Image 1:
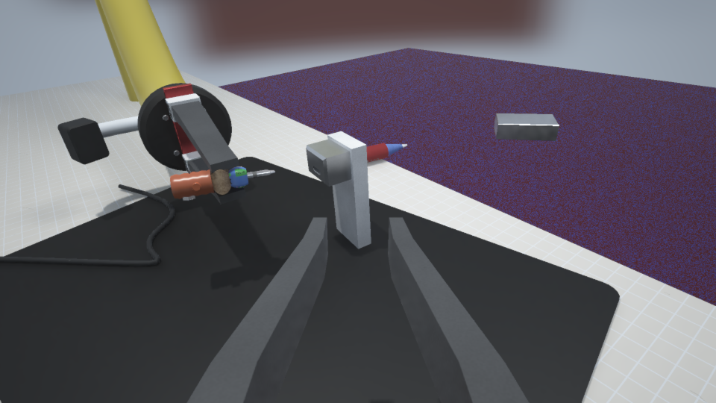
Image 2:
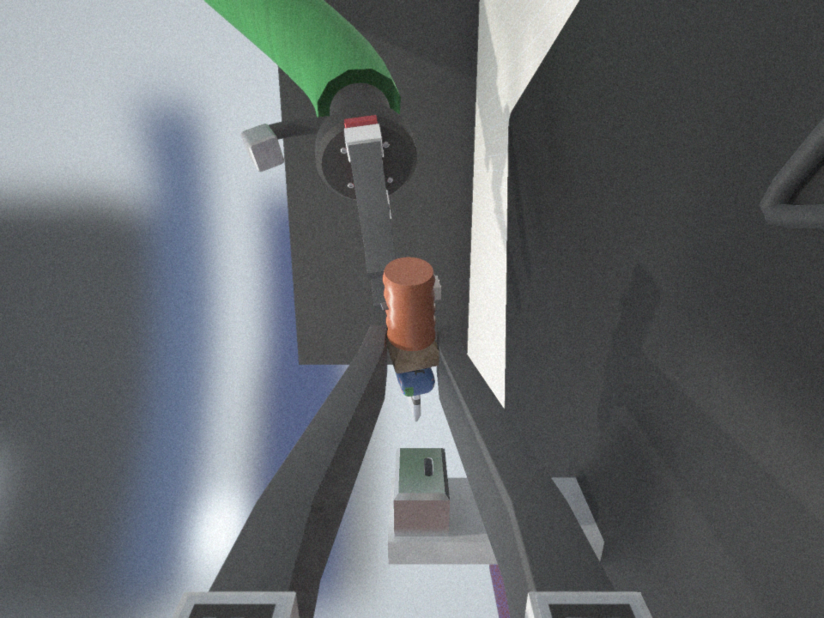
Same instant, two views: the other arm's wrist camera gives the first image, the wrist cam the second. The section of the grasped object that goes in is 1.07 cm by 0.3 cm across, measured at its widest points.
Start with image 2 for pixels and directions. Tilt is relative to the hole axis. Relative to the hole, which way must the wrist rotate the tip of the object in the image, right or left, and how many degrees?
Left, 2 degrees
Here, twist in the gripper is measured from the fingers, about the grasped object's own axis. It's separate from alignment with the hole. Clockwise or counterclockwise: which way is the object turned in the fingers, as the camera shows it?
counterclockwise
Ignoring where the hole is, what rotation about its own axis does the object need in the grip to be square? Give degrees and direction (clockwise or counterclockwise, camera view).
14° clockwise
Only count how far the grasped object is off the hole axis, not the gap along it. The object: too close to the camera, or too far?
Too close
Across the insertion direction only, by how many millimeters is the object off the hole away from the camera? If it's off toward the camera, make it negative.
-6.6 mm
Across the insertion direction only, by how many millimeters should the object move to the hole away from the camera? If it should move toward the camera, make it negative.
+6.6 mm
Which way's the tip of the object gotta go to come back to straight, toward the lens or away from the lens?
Toward
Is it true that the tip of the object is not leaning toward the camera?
Yes
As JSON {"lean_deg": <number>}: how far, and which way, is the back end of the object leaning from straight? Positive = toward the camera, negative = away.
{"lean_deg": 13}
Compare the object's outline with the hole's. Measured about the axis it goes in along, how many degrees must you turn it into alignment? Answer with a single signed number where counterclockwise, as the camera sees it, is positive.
-14 degrees
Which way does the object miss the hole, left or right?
left
